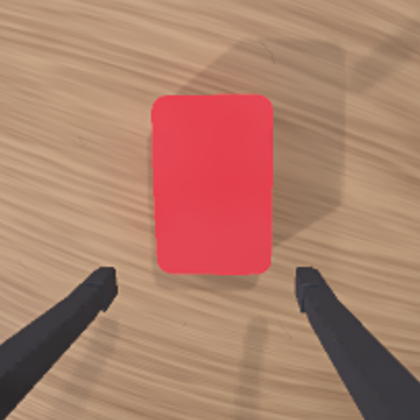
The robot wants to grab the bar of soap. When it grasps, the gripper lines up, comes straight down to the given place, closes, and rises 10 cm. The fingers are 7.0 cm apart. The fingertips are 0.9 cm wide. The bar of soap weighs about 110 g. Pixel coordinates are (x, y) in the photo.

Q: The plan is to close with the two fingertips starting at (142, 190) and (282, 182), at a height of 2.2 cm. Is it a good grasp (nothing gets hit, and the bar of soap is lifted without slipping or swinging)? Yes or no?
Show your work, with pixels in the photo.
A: Way in: clear.
The fingers overlap it by 0.5 cm from their tips.
Width at the pads: 5.7 cm
Once gripped, the pads press on it head-on.
Weight: about 110 g
Center of mass: (214, 183), 0.0 cm horizontally from the middle of where it's gripped
The pads can hold that.
Answer: Yes
